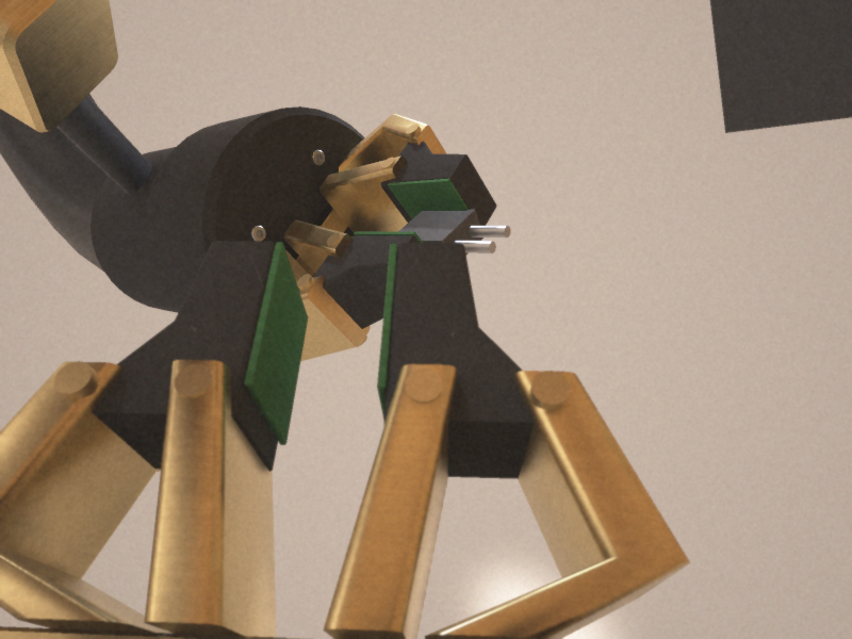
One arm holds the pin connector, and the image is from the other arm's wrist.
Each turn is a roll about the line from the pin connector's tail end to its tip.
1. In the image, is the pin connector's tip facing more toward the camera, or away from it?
toward
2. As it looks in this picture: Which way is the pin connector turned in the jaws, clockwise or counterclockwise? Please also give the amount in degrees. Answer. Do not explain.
clockwise, 16.8°
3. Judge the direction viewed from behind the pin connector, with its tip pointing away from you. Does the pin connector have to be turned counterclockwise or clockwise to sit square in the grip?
clockwise
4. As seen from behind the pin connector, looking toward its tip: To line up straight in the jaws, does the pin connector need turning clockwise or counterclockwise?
clockwise
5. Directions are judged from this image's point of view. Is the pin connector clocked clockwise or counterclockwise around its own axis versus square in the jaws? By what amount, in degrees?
clockwise, 16.8°
